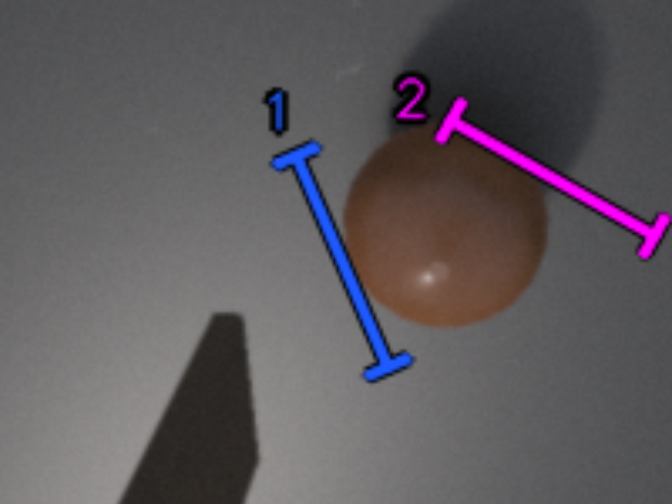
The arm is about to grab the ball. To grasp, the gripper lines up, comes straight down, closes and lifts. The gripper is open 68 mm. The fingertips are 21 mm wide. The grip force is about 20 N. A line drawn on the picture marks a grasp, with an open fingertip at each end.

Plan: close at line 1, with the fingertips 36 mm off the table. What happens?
It slips out as the fingers close.
